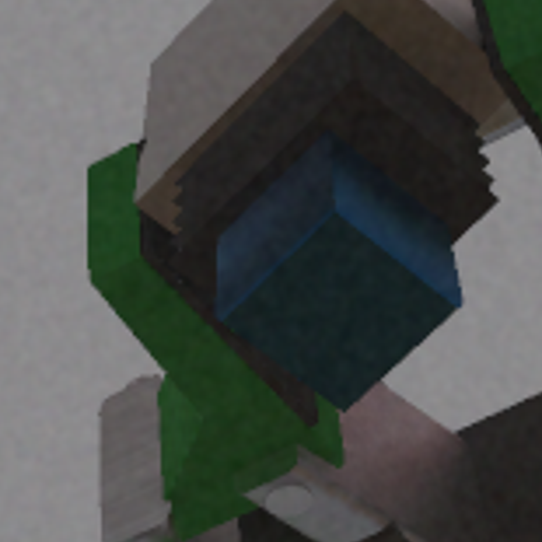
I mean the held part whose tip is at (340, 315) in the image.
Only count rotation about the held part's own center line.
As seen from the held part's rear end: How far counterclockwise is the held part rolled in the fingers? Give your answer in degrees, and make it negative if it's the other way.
-16
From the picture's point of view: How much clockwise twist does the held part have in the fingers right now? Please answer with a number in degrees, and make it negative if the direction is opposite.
-16
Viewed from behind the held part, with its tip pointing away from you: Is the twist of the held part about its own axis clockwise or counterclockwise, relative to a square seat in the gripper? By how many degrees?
16° clockwise
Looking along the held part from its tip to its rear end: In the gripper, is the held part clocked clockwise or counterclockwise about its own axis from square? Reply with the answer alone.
Counterclockwise
